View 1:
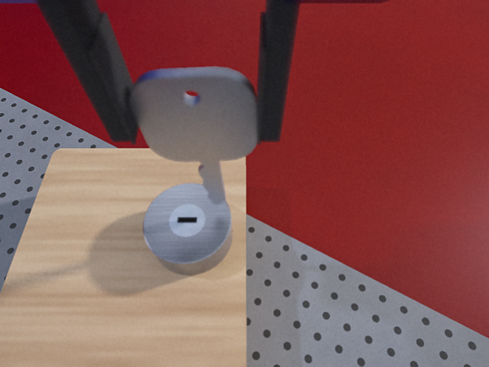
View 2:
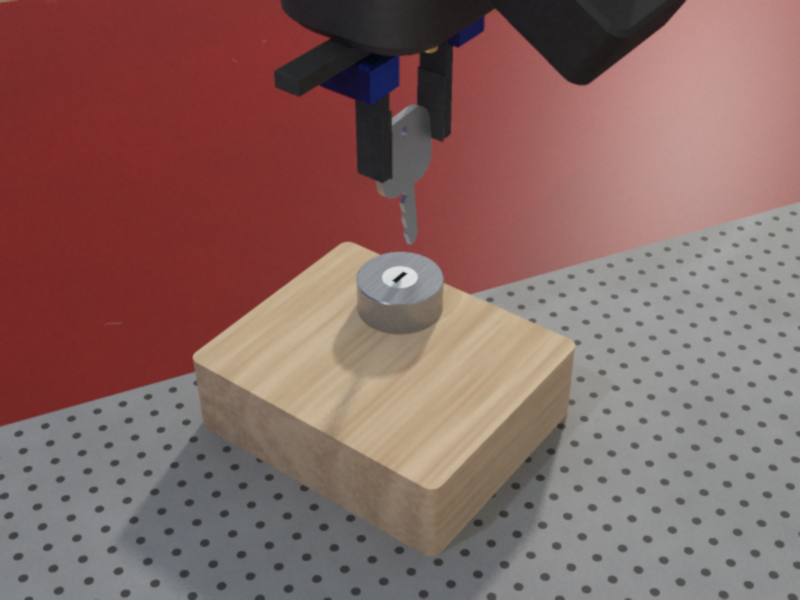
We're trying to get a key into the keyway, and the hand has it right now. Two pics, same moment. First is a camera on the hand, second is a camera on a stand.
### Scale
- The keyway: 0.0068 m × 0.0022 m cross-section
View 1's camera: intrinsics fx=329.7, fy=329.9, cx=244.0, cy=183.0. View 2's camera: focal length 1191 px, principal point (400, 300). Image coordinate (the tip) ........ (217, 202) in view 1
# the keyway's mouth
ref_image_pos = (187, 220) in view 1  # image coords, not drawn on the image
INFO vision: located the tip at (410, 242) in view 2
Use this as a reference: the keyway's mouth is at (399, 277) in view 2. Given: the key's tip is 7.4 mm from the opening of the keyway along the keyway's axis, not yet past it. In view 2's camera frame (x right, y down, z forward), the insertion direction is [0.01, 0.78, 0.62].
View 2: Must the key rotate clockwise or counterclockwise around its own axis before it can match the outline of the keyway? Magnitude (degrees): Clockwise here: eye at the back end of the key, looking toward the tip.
0°
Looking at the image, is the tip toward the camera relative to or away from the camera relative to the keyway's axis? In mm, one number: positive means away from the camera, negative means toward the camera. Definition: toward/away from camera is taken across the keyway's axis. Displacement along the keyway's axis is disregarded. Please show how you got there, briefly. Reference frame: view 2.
View 2: tip at (410, 242), keyway at (399, 277)
View 1: tip at (217, 202), keyway at (187, 220)
Let g be the gap along the axis, d the offset away from view 2's camera, and s the offset to the right in view 2
s ≈ 4.0 mm
In view 2 it looks 12.3 mm out along the axis: 0.79 g + 0.61 d = 12.3
In view 1 it looks 11.2 mm across the axis (right is positive): 0.97 d + 0.26 s = 11.2
Solving: g = 7.5 mm, d = 10.5 mm
Final answer: 10.5
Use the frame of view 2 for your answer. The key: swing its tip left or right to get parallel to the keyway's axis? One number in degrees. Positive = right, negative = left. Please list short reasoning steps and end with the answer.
Tip at (410, 242)
50 mm back along its center line: (400, 121)
If it were straight, that would be at (410, 119)
The difference has a component of 9.4 px left
At about 3.03 px/mm, that's 9.4 / 3.03 = 3.1 mm
Its back end leans asin(3.1 / 50) = 4° that way, so its tip points right
Final answer: -4
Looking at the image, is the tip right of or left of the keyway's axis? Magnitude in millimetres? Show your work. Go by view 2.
Tip at (410, 242), keyway at (399, 277)
Gap along the axis ≈ 7.4 mm
Pushed straight in, it lands at (410, 259)
Its miss has a component of 11.1 px right
Scale that way ≈ 2.8 px/mm
Offset = 11.1 / 2.8 = 4.0 mm
Final answer: 4.0 mm right
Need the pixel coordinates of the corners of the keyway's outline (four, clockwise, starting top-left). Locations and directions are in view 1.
(177, 217), (197, 217), (196, 223), (177, 223)
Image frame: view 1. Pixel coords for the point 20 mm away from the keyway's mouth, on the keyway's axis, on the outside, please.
(177, 191)
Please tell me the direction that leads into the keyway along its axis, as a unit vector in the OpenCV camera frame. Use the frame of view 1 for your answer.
[0.00, 0.52, 0.85]
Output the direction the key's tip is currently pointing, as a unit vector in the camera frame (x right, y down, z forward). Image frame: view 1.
[0.05, 0.55, 0.83]
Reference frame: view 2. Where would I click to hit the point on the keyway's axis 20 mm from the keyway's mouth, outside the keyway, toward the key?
(399, 230)
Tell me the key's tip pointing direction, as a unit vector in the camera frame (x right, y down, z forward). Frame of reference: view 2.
[0.07, 0.77, 0.63]
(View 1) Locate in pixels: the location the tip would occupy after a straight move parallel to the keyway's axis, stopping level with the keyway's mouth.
(218, 211)
